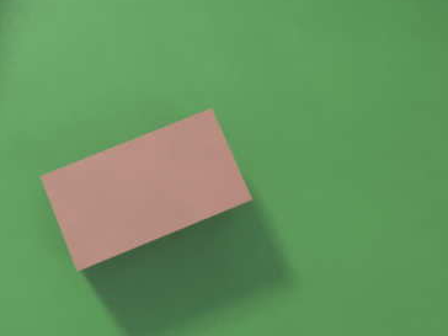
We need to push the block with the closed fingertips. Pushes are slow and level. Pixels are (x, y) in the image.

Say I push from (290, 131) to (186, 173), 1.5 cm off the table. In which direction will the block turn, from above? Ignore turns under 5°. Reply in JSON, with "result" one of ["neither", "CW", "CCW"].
{"result": "neither"}

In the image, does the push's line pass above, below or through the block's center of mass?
Through it

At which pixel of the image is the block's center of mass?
(142, 190)

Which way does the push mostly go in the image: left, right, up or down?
left
